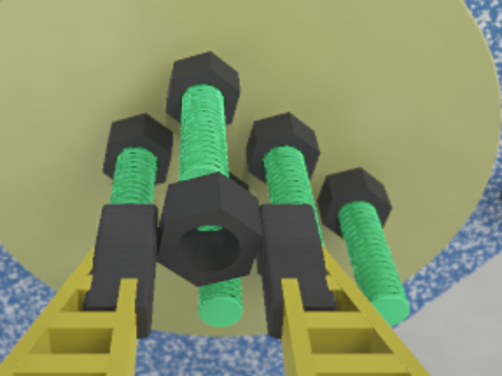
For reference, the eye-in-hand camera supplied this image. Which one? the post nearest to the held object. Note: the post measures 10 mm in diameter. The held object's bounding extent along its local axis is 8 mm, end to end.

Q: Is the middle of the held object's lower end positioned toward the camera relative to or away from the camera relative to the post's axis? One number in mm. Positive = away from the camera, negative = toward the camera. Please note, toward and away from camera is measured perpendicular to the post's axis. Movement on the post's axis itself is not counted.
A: -2
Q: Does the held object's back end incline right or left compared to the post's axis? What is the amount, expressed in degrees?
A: 0 degrees
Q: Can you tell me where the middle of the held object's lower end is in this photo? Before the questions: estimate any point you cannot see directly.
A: (208, 209)
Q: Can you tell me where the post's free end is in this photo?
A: (203, 186)
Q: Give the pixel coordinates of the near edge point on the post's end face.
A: (203, 167)
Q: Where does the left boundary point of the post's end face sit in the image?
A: (178, 186)
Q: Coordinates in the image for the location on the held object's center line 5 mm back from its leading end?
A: (208, 232)
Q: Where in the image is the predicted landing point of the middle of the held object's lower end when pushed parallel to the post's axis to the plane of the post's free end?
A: (207, 178)
